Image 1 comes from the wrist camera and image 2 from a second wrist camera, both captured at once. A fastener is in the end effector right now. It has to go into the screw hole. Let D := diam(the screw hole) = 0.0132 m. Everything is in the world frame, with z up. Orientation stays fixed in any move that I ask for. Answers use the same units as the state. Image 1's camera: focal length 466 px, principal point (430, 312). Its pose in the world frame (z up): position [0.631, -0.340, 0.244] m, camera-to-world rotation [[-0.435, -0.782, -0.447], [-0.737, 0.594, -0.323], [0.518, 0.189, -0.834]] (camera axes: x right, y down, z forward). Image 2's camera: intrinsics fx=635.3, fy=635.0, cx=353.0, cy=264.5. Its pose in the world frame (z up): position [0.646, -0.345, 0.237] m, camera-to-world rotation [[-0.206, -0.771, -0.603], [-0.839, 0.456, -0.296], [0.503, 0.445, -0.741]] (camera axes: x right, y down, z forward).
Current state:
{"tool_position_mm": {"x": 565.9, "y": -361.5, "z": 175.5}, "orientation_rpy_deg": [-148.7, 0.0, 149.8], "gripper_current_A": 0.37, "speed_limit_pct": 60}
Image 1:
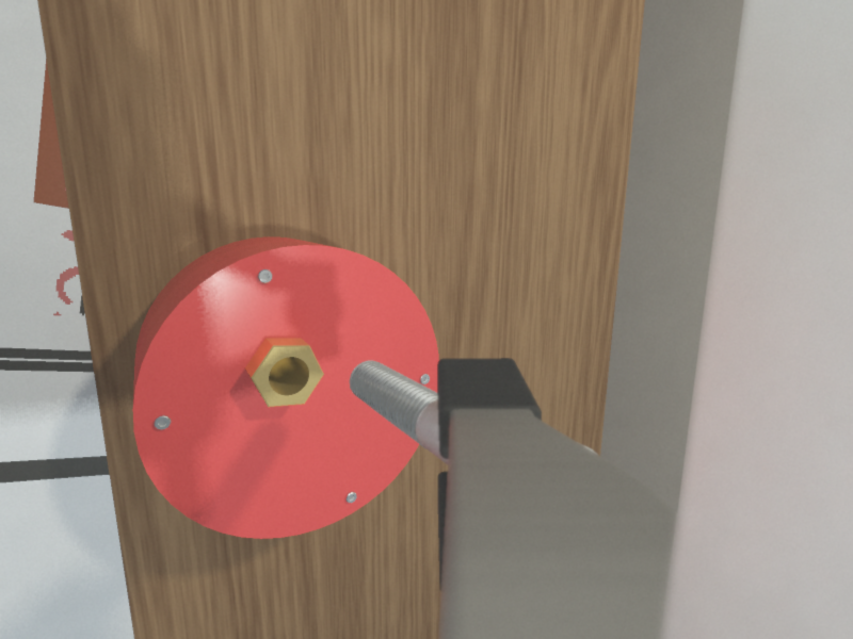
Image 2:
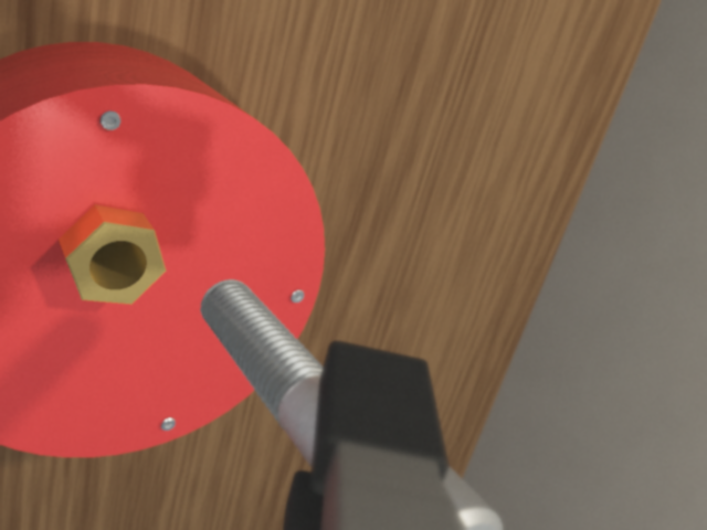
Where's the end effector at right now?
{"x": 565.9, "y": -361.5, "z": 175.5}

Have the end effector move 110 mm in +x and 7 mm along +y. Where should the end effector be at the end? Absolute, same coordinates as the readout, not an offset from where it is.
{"x": 675.9, "y": -354.5, "z": 175.5}
